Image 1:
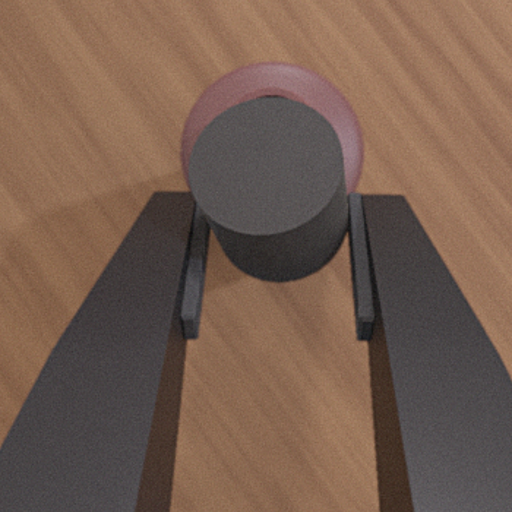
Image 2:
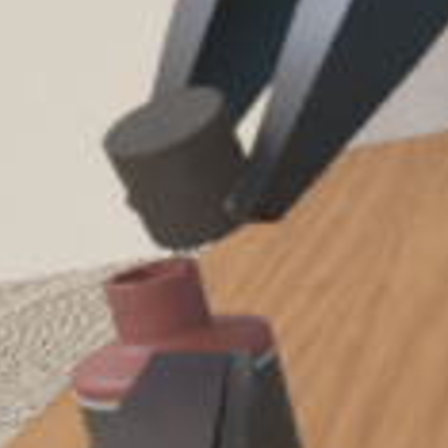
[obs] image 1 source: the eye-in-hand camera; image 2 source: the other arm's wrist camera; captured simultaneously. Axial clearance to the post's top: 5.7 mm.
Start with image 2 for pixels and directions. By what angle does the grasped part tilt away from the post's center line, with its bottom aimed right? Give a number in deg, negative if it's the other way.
10

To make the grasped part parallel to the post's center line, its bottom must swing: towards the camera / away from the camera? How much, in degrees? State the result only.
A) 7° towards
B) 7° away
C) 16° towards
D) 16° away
C

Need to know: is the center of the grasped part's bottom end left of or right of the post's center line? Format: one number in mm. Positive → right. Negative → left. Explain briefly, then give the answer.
Bottom at (207, 216), post at (149, 271)
Gap along the axis ≈ 5.7 mm
Pushed straight on, it lands at (214, 242)
Its miss has a component of 70.8 px right
Scale that way ≈ 5.14 px/mm
Offset = 70.8 / 5.14 = 13.8 mm
Answer: 13.8

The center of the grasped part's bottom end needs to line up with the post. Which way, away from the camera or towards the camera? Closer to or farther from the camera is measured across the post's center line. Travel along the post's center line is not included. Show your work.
Image 2: bottom at (207, 216), post at (149, 271)
Image 1: bottom at (282, 220), post at (272, 132)
Let g be the gap along the axis, d the offset away from image 2's camera, and s the offset to the right in image 2
s ≈ 13.8 mm
In image 2 it looks 7.8 mm out along the axis: 0.98 g + 0.21 d - 0.01 s = 7.8
In image 1 it looks 1.3 mm across the axis (right is positive): 0.81 d - 0.59 s = 1.3
Solving: g = 5.6 mm, d = 11.7 mm
Answer: Towards
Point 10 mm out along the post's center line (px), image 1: (271, 119)
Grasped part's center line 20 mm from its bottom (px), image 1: (267, 169)
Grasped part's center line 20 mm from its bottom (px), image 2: (166, 130)
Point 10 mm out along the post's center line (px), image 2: (135, 221)
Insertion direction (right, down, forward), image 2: [0.20, 0.92, 0.33]
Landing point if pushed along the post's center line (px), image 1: (282, 223)

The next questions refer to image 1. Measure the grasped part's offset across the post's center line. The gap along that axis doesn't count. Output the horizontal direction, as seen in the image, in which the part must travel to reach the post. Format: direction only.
left
